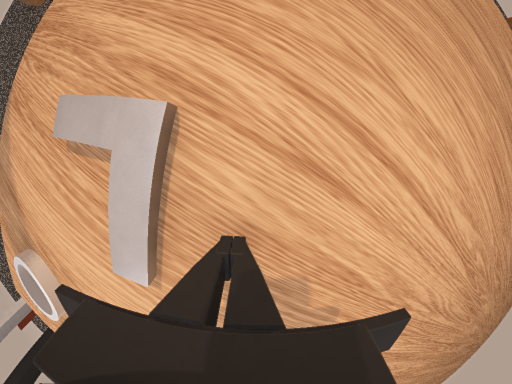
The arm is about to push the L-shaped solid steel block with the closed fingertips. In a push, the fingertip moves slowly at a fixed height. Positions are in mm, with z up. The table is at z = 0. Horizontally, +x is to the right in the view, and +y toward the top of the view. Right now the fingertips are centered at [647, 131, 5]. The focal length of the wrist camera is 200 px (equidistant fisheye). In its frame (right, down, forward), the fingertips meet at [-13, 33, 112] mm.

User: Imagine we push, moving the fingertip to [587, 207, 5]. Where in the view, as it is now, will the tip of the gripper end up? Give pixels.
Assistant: [128, 120]

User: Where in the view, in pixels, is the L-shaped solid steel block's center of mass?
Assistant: [113, 168]

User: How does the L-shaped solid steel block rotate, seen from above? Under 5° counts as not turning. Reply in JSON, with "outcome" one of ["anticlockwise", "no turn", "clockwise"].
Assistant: {"outcome": "anticlockwise"}

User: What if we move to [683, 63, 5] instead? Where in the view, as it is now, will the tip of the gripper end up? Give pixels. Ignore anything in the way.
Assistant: [285, 322]

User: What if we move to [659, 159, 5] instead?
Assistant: [252, 202]

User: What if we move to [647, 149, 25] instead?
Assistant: [227, 236]

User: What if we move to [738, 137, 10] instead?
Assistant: [380, 236]
